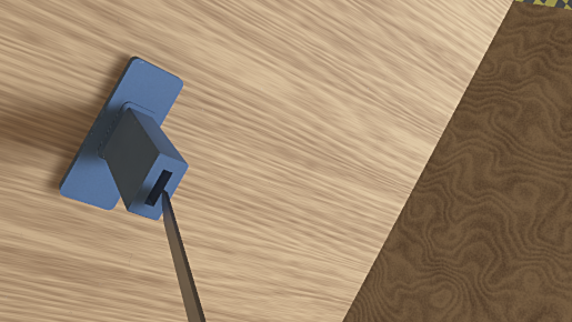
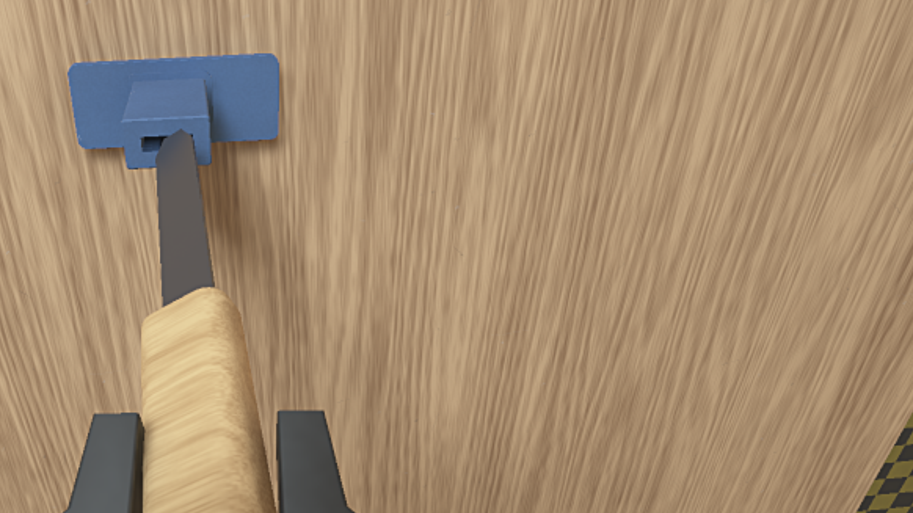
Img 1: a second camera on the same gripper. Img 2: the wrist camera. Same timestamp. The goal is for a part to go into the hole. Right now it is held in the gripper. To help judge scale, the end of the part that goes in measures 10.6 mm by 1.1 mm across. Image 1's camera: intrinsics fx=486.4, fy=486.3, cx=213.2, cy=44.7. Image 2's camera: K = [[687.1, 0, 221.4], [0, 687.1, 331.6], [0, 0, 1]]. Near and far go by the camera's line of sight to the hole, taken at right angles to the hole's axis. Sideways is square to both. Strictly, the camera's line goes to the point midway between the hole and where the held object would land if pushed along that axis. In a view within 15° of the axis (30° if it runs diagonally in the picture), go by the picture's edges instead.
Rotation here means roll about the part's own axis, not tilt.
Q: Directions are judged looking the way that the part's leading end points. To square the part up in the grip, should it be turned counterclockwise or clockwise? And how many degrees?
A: Clockwise, 28°
